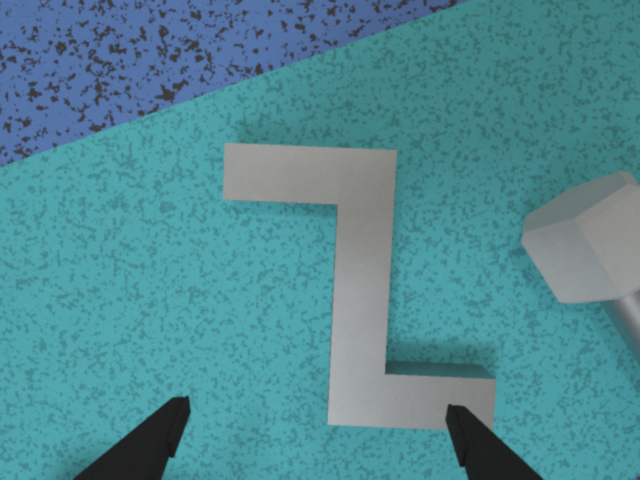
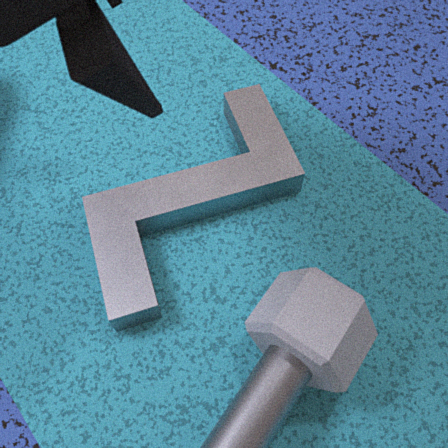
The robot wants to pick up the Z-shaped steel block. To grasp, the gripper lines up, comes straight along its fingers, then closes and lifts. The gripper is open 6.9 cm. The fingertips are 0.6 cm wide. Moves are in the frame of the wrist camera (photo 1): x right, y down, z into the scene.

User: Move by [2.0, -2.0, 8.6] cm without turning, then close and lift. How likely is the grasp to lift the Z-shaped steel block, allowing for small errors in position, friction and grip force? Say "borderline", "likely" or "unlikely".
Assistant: borderline
